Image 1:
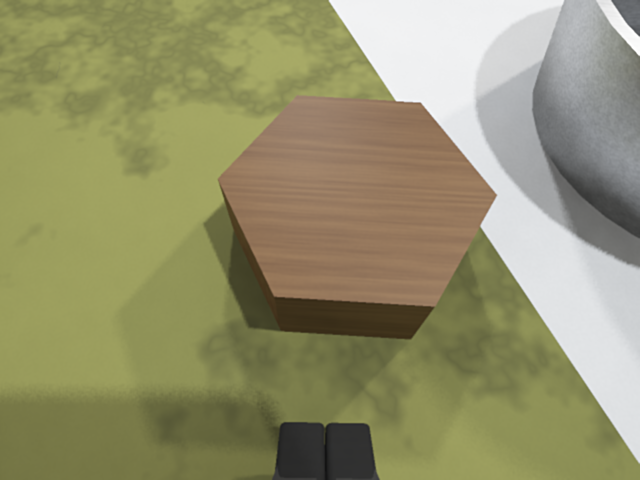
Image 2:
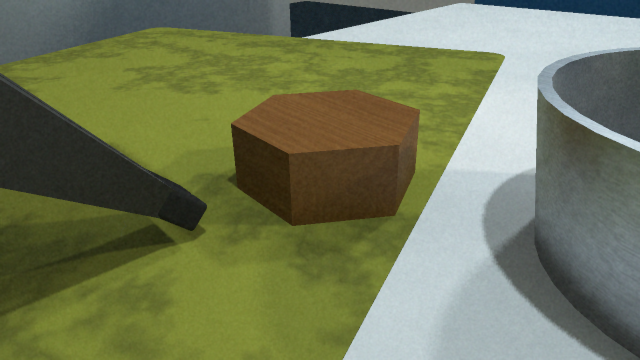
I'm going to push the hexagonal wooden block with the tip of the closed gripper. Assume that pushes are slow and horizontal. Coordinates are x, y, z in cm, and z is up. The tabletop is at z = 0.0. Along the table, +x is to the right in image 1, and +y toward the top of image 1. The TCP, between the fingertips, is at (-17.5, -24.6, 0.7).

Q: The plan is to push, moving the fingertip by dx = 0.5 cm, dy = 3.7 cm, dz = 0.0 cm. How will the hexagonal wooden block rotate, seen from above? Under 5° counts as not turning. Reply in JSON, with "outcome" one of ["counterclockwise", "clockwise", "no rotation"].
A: {"outcome": "no rotation"}
